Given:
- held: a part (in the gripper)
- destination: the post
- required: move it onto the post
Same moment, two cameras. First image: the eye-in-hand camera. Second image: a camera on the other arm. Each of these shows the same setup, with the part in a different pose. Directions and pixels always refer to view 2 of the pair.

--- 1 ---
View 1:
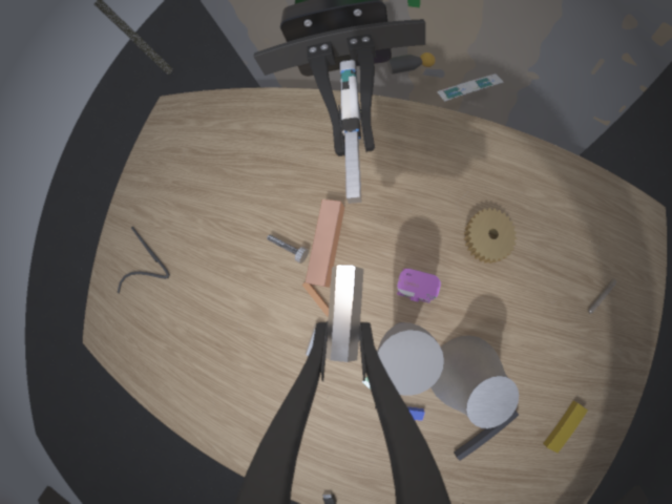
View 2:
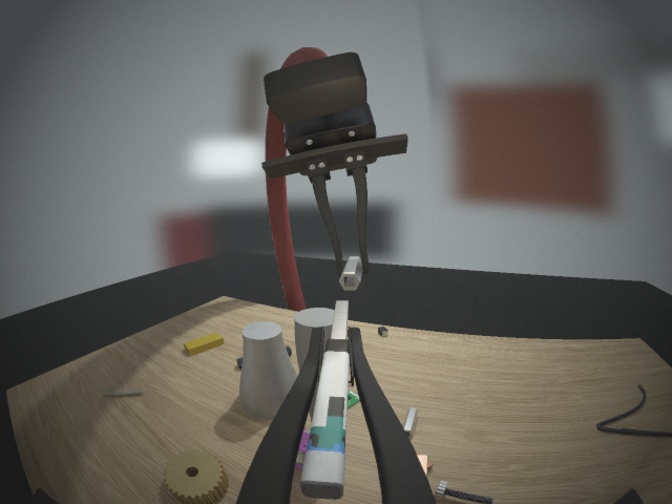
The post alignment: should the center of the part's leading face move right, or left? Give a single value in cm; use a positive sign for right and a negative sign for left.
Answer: -0.3
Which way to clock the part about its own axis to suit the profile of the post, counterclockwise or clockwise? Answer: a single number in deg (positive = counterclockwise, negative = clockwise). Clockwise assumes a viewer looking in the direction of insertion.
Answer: 3
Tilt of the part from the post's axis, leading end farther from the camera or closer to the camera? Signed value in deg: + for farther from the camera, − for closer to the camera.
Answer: -1
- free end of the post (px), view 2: (342, 306)
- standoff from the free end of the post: 3.1 cm

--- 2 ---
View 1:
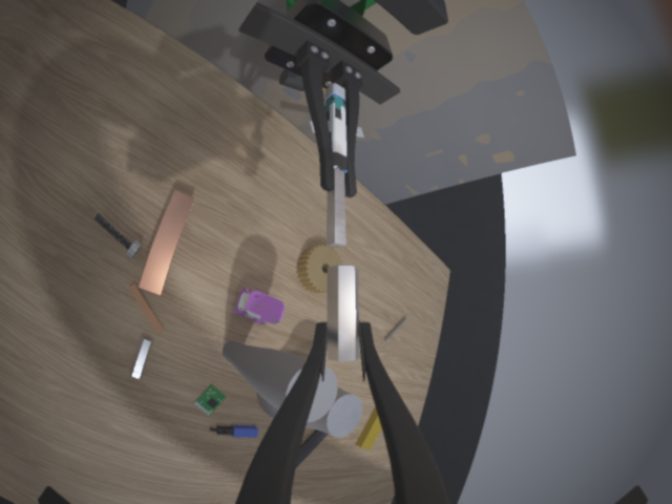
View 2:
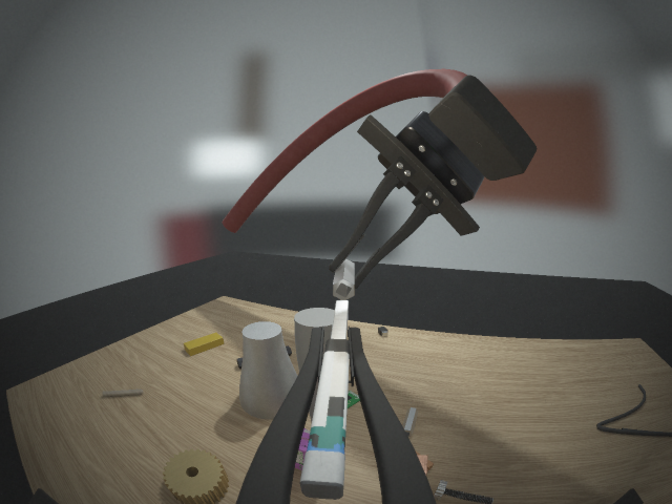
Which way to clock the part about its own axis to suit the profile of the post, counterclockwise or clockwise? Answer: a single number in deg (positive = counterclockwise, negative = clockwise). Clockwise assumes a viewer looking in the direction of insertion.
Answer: -28
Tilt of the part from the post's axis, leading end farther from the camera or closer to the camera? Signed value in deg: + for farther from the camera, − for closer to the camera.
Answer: 0
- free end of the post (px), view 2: (342, 306)
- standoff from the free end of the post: 1.1 cm

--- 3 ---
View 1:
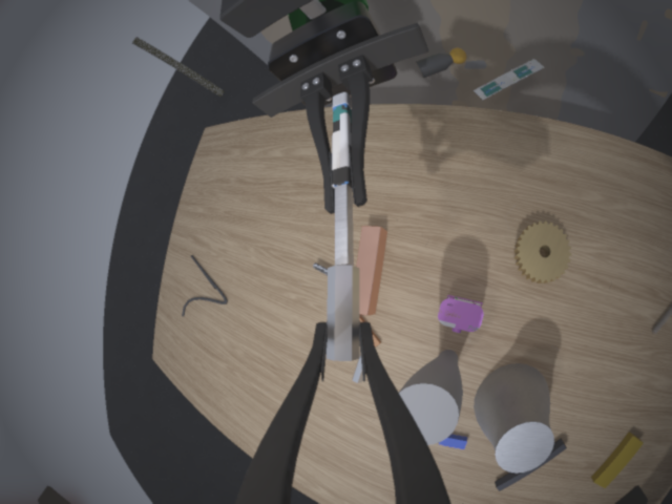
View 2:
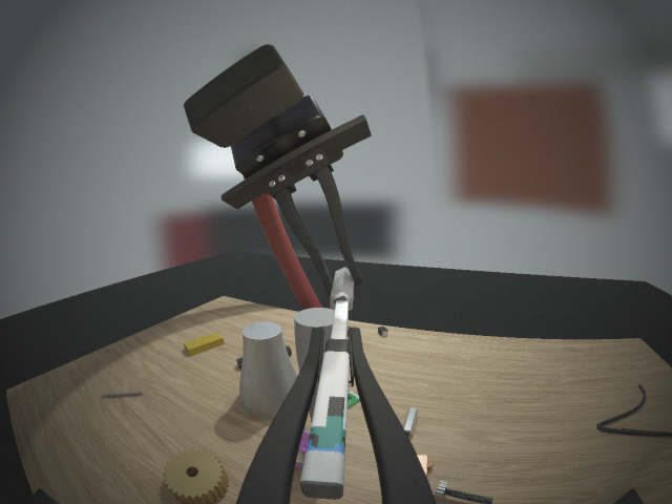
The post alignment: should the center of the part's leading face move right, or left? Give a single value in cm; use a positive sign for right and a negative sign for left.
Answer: 0.1
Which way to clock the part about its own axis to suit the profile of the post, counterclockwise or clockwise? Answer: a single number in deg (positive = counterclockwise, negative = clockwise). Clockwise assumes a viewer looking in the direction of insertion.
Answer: 27
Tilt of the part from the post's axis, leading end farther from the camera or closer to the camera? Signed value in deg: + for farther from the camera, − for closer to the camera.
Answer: 0
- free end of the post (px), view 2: (342, 306)
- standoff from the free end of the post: 0.1 cm
